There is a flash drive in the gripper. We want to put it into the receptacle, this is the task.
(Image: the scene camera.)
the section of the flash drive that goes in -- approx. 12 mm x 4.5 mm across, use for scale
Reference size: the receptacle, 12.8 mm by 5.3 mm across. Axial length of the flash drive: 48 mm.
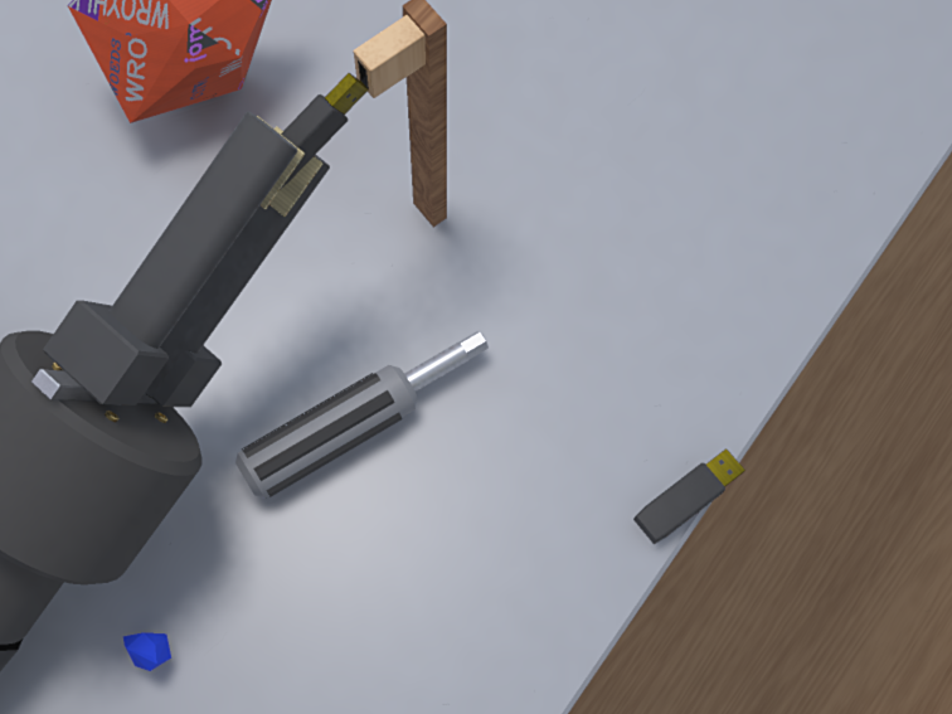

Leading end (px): (359, 80)
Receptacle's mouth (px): (363, 75)
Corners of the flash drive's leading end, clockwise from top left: (348, 71), (361, 81), (369, 90), (356, 80)
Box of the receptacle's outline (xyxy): [357, 59, 369, 90]
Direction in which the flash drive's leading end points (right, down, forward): [0.71, -0.67, -0.22]
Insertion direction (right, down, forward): [0.79, -0.58, 0.17]
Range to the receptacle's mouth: 45.4 cm
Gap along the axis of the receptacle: 2.5 mm
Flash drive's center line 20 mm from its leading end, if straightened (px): (311, 112)
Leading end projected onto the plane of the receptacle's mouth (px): (365, 77)
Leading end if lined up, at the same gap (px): (357, 79)
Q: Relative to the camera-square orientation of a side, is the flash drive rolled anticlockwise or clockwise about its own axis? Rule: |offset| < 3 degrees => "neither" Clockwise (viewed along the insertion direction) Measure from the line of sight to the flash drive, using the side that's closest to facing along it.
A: Anticlockwise
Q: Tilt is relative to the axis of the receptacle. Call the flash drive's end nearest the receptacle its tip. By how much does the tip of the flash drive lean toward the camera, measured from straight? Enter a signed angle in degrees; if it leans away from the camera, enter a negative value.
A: 20°
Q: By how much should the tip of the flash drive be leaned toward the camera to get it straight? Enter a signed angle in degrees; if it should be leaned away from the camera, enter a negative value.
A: -20°
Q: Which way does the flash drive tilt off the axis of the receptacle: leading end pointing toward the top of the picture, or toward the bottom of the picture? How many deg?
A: Up, 12 degrees
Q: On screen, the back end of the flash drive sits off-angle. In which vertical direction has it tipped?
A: Down
